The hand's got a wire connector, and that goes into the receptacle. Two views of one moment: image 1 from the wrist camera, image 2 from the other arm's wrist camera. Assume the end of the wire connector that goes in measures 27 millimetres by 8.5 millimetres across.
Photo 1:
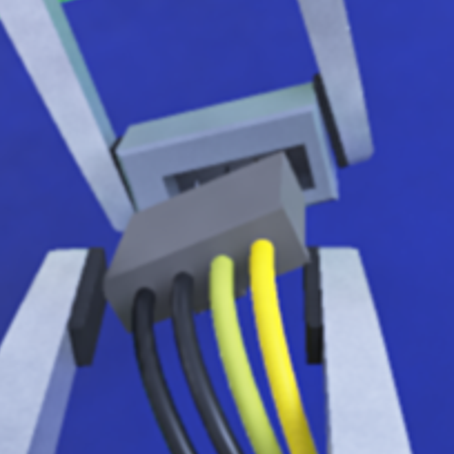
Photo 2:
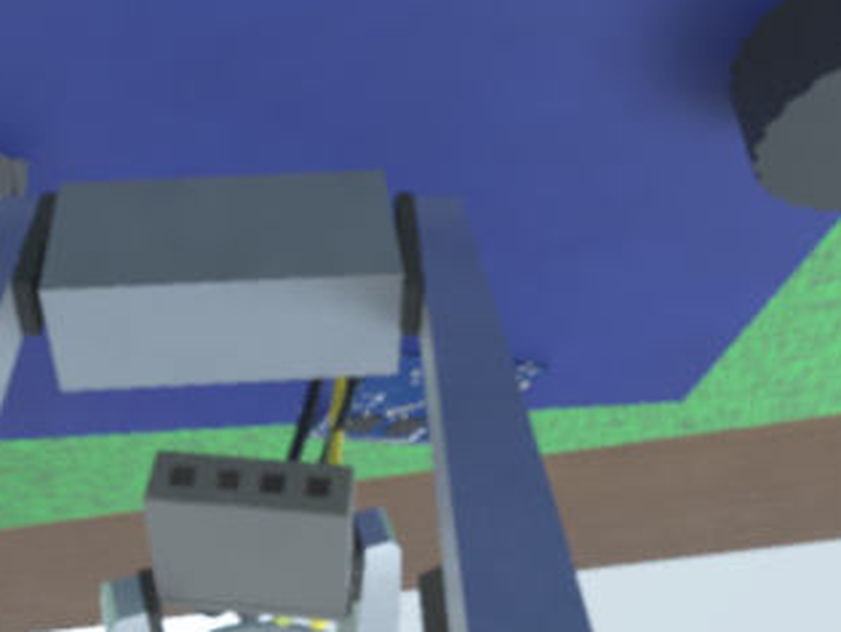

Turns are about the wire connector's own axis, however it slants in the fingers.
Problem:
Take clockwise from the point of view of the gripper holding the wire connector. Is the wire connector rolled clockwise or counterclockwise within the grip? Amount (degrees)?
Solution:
counterclockwise, 24°
